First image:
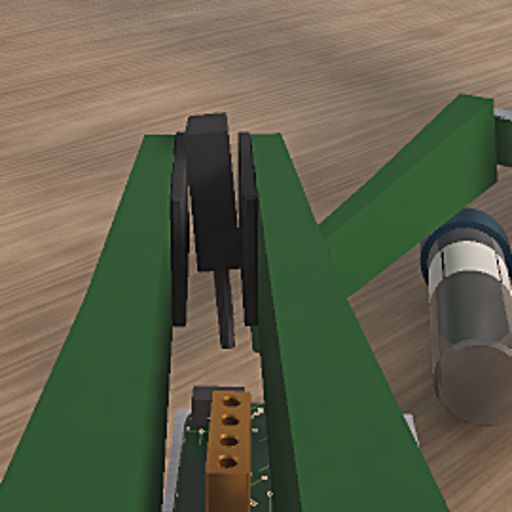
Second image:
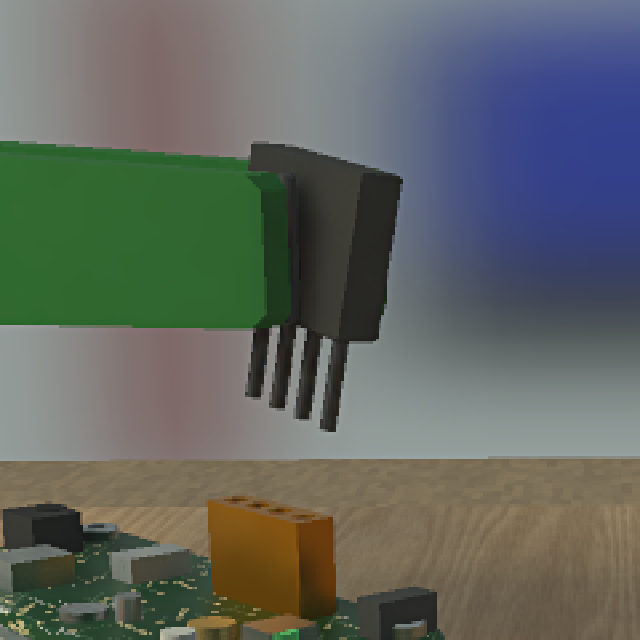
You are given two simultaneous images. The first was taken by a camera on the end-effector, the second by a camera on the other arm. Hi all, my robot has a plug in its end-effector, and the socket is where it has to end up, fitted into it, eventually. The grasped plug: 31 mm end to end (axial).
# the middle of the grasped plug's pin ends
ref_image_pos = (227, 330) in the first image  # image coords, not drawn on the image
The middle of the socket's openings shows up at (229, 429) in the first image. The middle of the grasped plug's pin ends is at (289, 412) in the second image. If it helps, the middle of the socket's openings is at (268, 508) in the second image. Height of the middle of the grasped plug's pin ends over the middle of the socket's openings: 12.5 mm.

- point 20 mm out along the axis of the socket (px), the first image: (227, 297)
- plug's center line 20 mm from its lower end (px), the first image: (213, 193)
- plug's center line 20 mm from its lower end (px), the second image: (312, 248)
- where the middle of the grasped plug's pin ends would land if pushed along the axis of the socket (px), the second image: (293, 513)
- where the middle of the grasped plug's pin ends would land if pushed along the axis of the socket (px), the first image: (228, 410)
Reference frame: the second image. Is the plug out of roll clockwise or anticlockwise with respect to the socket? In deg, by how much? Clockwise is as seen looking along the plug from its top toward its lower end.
3 degrees anticlockwise
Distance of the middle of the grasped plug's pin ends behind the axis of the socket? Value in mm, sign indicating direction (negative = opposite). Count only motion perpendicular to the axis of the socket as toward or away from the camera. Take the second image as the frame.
-4.2
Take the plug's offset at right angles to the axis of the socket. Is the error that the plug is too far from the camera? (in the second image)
No
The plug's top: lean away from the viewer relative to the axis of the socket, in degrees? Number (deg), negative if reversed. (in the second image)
-5
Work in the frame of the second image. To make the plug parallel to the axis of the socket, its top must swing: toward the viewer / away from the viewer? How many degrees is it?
5 degrees away
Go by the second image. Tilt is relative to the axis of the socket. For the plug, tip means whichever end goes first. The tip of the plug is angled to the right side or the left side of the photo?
It is angled to the left side.
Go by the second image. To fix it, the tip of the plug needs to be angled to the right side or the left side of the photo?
It needs to be angled to the right side.
